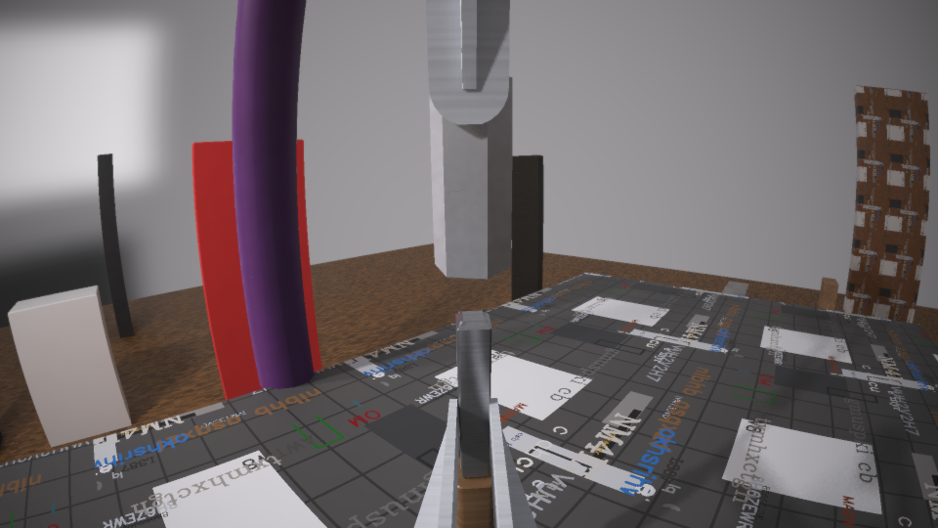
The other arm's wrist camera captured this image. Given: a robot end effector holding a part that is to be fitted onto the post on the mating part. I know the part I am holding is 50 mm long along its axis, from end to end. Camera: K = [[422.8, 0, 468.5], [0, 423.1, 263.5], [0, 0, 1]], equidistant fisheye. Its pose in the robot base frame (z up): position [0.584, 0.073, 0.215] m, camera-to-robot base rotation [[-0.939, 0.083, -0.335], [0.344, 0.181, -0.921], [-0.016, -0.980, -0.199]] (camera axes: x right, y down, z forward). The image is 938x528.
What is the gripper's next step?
Roll the part 13° counterclockwise, as seen from its back end. Shift the part 4.2 mm towards the camera. Then slide it straight on.
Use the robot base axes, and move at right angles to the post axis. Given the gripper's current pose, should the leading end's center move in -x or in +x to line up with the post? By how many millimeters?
1.4 mm +x
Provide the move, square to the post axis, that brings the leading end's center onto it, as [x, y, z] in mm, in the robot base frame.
[1.4, 3.9, -0.6]
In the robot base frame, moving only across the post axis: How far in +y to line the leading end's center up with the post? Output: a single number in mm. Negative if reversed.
3.9
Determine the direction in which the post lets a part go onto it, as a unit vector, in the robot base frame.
[-0.05, -0.15, -0.99]
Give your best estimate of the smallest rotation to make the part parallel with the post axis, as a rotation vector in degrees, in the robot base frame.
[0, 0, 0]
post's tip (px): x=473, y=315
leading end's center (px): x=472, y=266
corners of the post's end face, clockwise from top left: x=458, y=309, x=485, y=308, x=488, y=321, x=459, y=322
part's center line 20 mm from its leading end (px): x=471, y=194
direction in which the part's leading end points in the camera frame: [0.01, 0.94, 0.35]
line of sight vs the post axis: 63°
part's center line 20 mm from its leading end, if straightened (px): x=471, y=194
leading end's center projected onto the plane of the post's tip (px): x=472, y=308
